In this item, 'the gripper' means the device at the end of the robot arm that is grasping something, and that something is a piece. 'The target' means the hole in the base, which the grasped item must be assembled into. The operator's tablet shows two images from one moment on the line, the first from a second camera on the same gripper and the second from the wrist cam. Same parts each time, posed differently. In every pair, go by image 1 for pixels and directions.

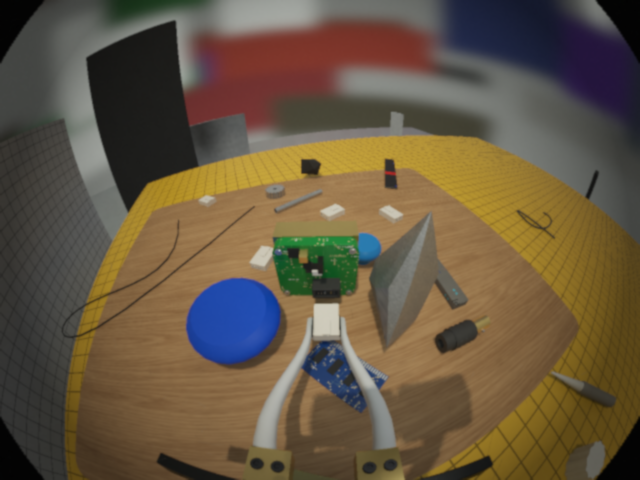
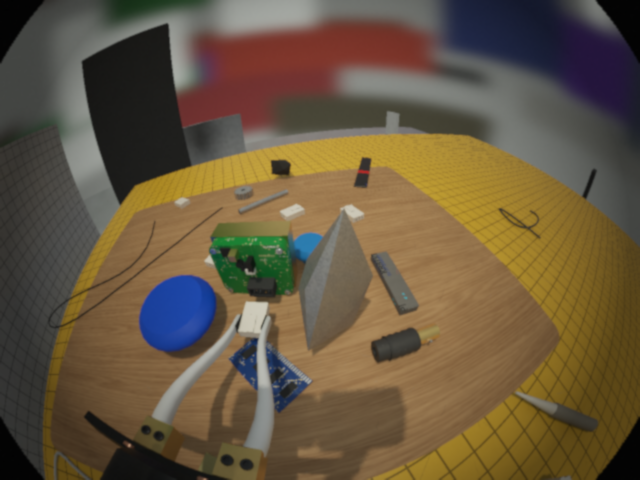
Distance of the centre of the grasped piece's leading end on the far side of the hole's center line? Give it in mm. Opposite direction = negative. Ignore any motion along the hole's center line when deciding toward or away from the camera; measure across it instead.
0.0
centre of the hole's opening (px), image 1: [326, 294]

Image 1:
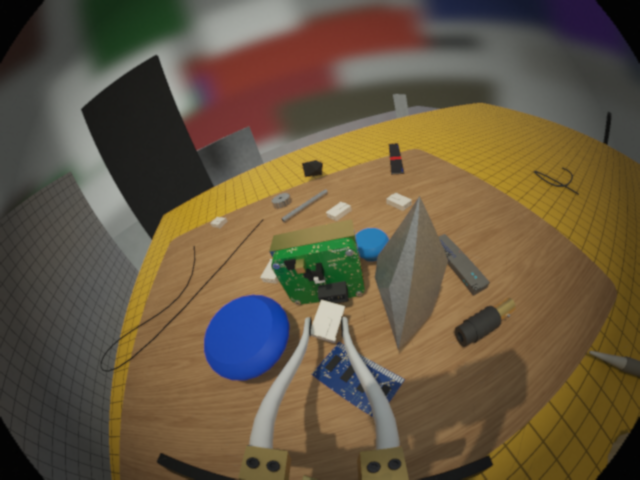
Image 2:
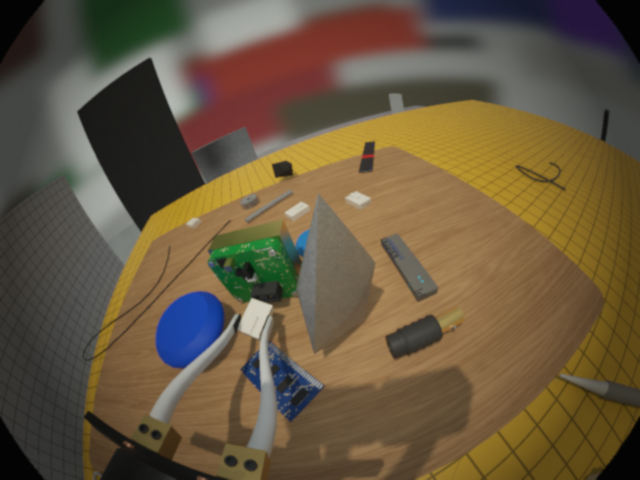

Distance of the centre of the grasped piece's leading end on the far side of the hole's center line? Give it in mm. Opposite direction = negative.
-1.9
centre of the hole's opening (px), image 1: [333, 299]

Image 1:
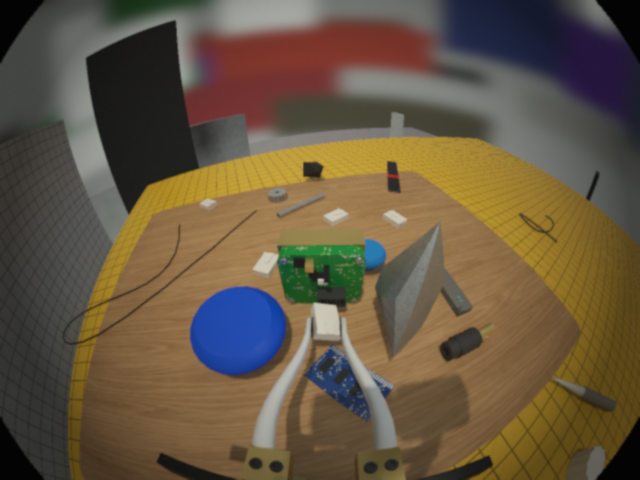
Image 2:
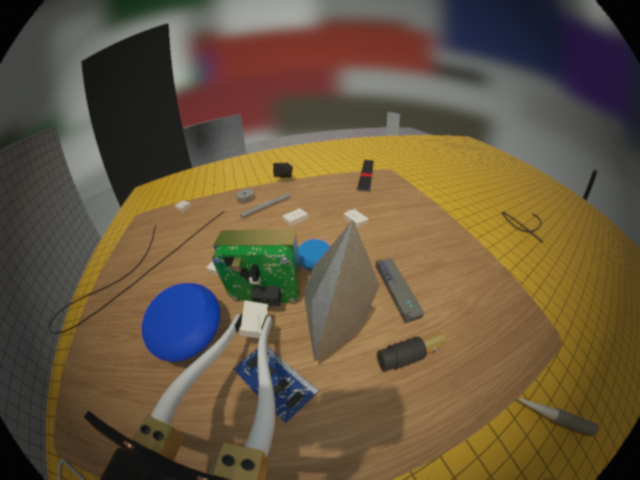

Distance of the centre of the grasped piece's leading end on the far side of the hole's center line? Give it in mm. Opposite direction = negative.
-2.8
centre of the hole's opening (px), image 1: [331, 303]

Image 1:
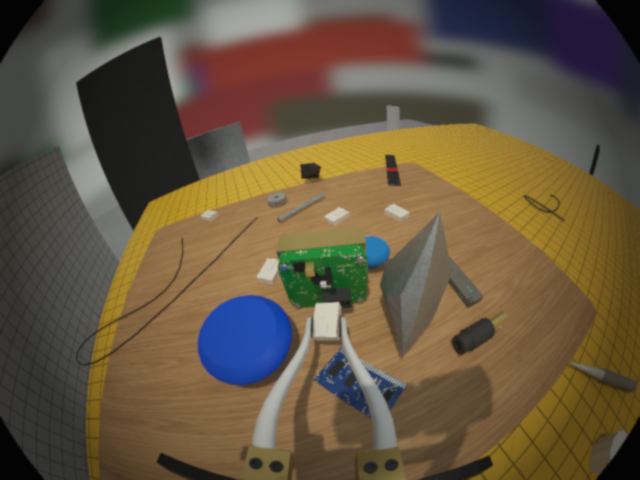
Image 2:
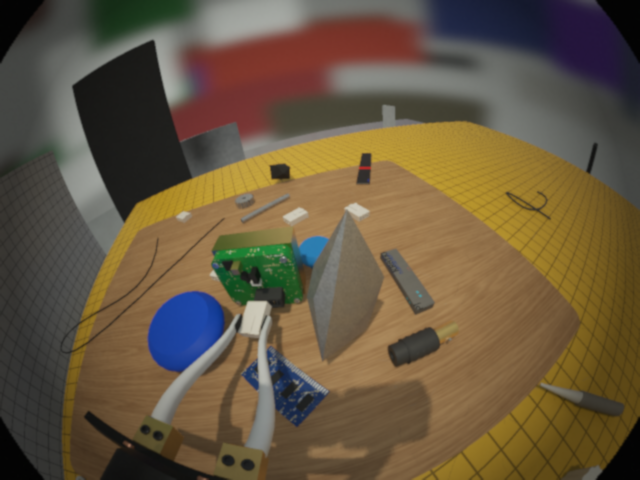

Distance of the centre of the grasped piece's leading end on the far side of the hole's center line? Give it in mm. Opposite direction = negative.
-3.5
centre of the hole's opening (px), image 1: [337, 304]

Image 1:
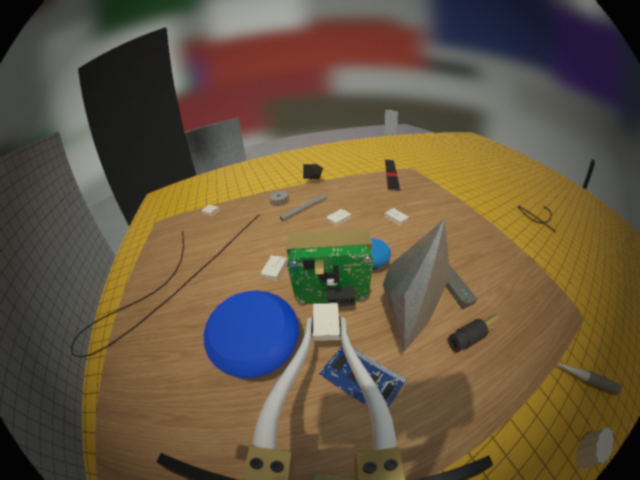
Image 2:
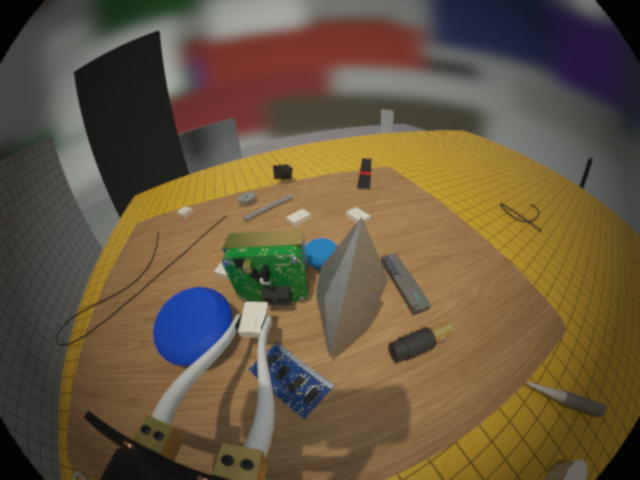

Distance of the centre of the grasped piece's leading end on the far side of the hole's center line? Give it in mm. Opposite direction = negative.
-7.6
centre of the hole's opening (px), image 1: [341, 302]
